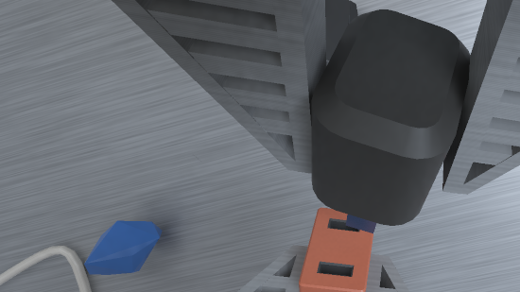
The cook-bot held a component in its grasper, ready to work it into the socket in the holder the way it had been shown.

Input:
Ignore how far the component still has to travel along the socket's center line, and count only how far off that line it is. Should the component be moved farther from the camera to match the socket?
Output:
No
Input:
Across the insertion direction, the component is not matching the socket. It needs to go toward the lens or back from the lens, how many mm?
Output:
Toward the lens, 4.2 mm.
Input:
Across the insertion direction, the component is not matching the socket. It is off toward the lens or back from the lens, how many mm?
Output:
Back from the lens, 4.2 mm.
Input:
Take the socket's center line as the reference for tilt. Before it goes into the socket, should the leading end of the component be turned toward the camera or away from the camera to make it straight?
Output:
toward
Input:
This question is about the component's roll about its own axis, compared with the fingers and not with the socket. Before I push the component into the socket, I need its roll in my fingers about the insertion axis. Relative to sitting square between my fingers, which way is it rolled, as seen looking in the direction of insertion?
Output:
Clockwise
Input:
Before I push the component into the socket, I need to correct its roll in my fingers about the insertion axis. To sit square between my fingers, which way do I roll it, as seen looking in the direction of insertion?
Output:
Counterclockwise
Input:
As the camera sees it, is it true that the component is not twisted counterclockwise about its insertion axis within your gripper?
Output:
Yes
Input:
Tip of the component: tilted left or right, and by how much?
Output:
Left by 2.6°
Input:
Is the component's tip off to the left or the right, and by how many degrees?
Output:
The left, 2.6°
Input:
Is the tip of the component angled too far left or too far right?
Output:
Too far left
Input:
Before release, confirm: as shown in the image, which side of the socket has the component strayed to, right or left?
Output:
Right
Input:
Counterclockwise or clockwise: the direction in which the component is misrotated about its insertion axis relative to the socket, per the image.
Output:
clockwise
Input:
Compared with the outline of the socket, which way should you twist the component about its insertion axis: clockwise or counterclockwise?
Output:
Twist it counterclockwise.
